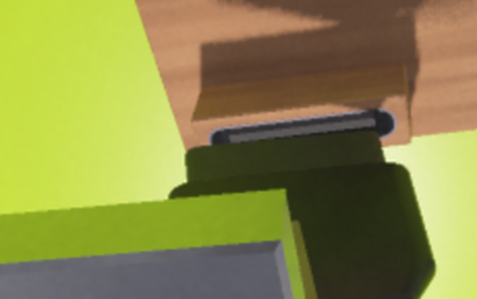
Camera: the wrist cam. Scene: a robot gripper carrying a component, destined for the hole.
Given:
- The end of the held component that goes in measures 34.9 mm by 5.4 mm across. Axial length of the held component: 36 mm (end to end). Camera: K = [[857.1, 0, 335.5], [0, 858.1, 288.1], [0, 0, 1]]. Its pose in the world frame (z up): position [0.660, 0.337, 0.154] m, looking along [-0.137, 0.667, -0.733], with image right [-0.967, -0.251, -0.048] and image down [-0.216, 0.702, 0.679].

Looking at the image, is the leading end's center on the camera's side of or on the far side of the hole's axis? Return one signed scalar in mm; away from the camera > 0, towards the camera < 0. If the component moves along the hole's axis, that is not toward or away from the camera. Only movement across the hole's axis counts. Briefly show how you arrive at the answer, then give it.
Leading end at [283, 148], hole at [301, 132]
Gap along the axis ≈ 9.3 mm
Pushed straight in, it lands at [288, 120]
Its miss has a component of 10.6 px towards the camera
Scale that way ≈ 4.59 px/mm
Offset = 10.6 / 4.59 = 2.3 mm
Answer: -2.3

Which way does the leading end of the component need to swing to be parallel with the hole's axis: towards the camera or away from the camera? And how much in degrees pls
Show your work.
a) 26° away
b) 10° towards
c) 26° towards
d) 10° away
Leading end at [283, 148]
10 mm back along its center line: [290, 189]
If it were straight, that would be at [277, 181]
The difference has a component of 8.2 px away from the camera
At about 4.76 px/mm, that's 8.2 / 4.76 = 1.7 mm
Its tail end leans asin(1.7 / 10) = 10° that way, so its leading end points towards the camera
Answer: d

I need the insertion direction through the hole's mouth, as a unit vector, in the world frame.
[0.00, 0.00, -1.00]

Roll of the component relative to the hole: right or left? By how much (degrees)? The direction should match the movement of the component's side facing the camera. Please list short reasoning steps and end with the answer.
Across its leading end, its midline runs from [186, 157] to [377, 139]
Matched to the hole, that would run from [190, 169] to [377, 126]
So it's rolled about 11° right
Answer: Right, 11°

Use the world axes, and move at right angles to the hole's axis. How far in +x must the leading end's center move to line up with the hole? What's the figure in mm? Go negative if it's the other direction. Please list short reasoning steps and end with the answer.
Move right ≈ 2.8 mm, along [-1.00, -0.09, 0.00]
Move away from the camera ≈ 2.3 mm, along [-0.09, 1.00, 0.00]
x: 2.8 × -1.0 + 2.3 × -0.09 = -3.0 mm
Answer: -3.0

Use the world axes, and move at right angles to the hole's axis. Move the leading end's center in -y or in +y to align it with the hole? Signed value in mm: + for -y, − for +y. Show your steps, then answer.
Move right ≈ 2.8 mm, along [-1.00, -0.09, 0.00]
Move away from the camera ≈ 2.3 mm, along [-0.09, 1.00, 0.00]
y: 2.8 × -0.09 + 2.3 × 1.0 = 2.0 mm
Answer: -2.0

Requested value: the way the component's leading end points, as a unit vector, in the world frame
[0.25, -0.15, -0.96]
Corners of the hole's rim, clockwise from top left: [208, 131], [390, 108], [394, 134], [216, 155]
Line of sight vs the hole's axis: 33°
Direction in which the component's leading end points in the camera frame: [-0.16, -0.81, 0.57]
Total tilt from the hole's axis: 17°
